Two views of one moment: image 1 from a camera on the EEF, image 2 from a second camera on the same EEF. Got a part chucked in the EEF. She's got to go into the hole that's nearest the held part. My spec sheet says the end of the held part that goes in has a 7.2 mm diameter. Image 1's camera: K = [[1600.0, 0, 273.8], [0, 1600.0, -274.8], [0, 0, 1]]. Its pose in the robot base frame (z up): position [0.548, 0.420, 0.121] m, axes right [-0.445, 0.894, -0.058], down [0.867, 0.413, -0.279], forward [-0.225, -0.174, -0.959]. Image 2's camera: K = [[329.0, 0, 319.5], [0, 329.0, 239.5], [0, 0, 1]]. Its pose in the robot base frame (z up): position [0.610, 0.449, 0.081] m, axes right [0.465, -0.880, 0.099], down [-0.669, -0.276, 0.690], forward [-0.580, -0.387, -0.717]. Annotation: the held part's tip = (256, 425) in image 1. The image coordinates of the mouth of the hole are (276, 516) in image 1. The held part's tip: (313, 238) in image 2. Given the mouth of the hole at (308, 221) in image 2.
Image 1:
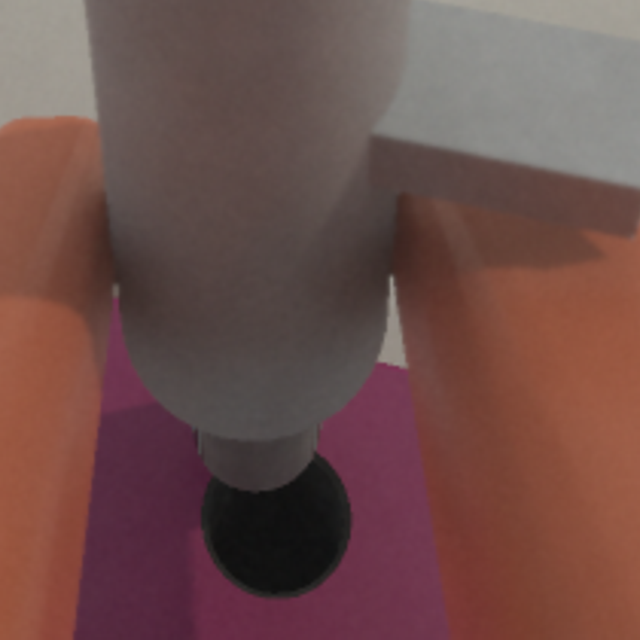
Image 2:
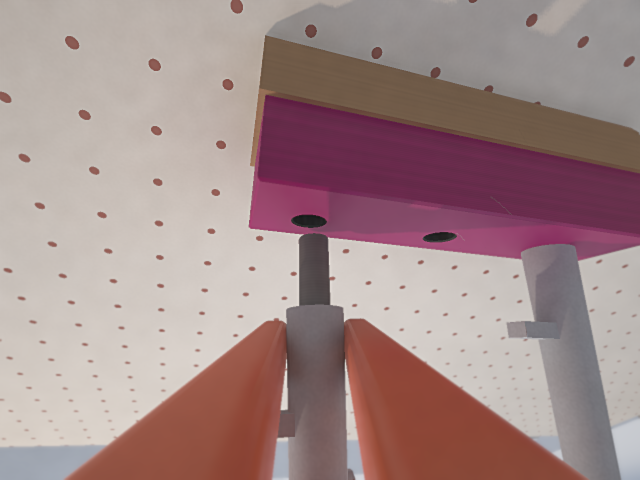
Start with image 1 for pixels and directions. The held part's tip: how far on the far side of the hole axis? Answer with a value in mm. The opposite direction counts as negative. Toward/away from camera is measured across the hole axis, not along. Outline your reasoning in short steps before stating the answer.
Image 1: leading end at (256, 425), hole at (276, 516)
Image 2: leading end at (313, 238), hole at (308, 221)
Let g be the gap along the axis, d the offset away from image 1's camera, and s the offset to the right in image 1
s ≈ -1.8 mm
In image 1 it looks 4.3 mm out along the axis: 0.31 g + 0.95 d + 0.03 s = 4.3
In image 2 it looks 4.1 mm out along the axis: 0.93 g + 0.37 d - 0.05 s = 4.1
Solving: g = 2.9 mm, d = 3.6 mm
=> 3.6
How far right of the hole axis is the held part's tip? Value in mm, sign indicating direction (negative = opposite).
-1.8
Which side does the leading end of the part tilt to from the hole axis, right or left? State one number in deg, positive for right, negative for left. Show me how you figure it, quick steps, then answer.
Leading end at (256, 425)
30 mm back along its center line: (251, 179)
If it were straight, that would be at (288, 163)
The difference has a component of 33.1 px left
At about 23.31 px/mm, that's 33.1 / 23.31 = 1.4 mm
Its back end leans asin(1.4 / 30) = 3° that way, so its leading end points right
=> 3
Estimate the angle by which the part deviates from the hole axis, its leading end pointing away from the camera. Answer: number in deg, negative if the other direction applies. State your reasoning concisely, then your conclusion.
If it were straight, the part would be seen about 20° from end-on
It's seen about 19° from end-on
Its back end leans 20 - 19 = 1° toward the camera, so its leading end points away from the camera
=> 1
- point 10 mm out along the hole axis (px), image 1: (286, 451)
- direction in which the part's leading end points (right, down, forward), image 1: [0.00, 0.67, 0.74]
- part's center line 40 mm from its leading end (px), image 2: (317, 422)
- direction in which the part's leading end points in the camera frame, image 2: [-0.03, -0.94, 0.34]
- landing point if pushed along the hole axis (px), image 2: (313, 227)
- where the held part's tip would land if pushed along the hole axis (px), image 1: (254, 444)
